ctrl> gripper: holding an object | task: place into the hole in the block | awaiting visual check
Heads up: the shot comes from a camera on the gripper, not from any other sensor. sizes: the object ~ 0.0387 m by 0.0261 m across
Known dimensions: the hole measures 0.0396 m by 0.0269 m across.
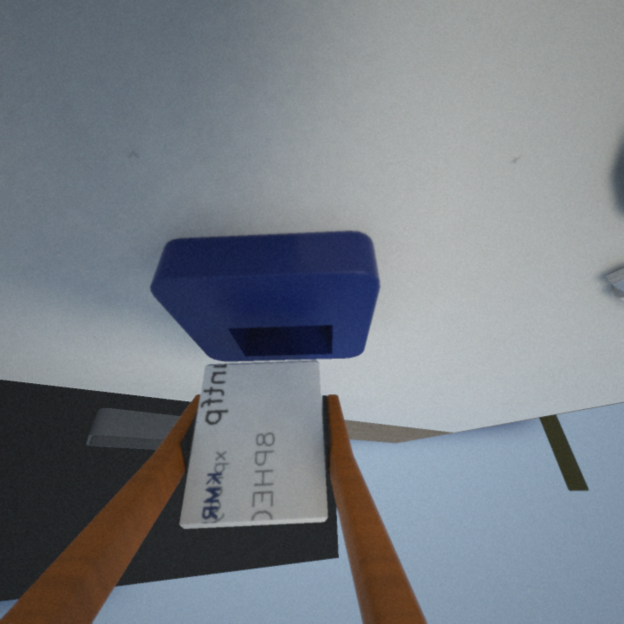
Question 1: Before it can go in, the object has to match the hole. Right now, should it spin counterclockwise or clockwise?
counterclockwise

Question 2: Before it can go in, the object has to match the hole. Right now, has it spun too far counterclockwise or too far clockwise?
clockwise

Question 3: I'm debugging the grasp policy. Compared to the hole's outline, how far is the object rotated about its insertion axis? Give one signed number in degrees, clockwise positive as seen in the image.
3°

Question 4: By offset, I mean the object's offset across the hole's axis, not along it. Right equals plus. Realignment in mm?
6 mm

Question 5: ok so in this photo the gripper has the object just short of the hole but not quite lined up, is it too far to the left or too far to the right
too far to the left

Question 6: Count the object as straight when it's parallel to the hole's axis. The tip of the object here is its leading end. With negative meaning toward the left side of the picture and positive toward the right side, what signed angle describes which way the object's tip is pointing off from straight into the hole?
-2°

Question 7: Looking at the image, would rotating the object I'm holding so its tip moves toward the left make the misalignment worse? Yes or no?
Yes
